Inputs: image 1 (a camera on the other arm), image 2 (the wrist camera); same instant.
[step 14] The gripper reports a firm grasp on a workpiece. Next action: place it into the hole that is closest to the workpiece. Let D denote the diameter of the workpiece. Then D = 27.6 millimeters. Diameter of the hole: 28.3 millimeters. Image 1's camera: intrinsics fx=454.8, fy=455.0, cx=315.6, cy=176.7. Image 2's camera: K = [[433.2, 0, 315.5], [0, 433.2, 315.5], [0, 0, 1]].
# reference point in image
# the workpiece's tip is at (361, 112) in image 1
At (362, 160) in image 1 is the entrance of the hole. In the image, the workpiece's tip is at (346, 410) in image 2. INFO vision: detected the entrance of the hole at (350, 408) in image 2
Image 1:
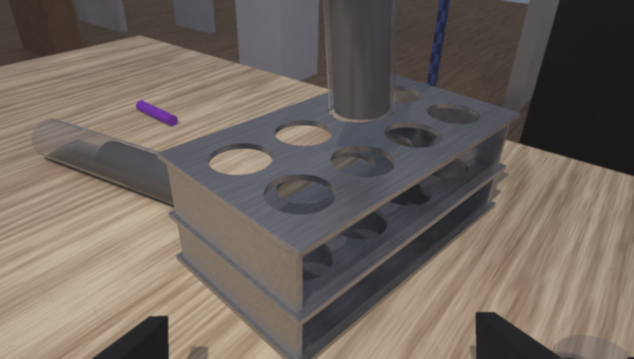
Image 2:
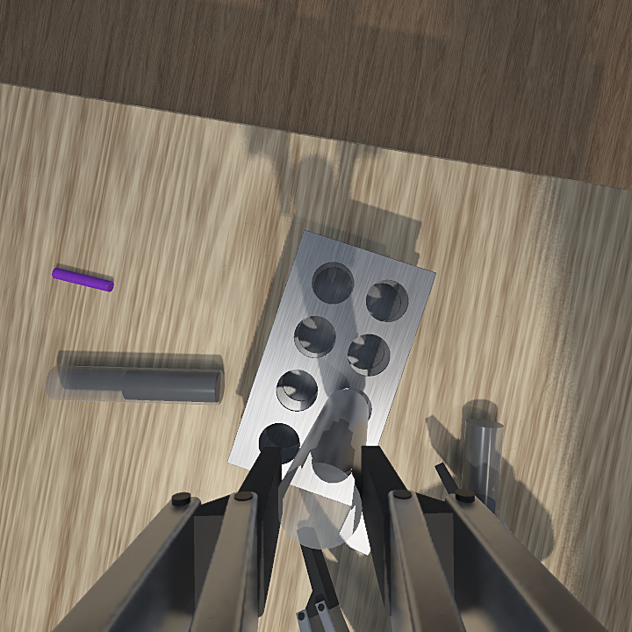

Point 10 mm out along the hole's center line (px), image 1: (364, 139)
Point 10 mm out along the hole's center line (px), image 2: (351, 412)
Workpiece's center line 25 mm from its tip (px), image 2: (343, 421)
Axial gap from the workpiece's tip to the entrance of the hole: 21 mm
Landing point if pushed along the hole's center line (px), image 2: (345, 403)
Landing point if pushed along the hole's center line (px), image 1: (358, 155)

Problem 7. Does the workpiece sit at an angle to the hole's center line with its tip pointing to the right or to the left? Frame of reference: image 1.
Right

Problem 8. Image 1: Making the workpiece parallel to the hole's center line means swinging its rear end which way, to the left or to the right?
Right

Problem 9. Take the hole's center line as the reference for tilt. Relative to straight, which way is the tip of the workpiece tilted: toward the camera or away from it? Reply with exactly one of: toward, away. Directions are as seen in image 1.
toward

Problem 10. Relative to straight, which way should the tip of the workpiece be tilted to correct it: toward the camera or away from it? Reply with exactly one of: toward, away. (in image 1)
away

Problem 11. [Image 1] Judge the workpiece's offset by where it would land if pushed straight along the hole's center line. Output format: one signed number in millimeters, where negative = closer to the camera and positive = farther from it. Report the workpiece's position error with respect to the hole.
4

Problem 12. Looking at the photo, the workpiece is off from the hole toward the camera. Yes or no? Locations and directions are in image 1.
No
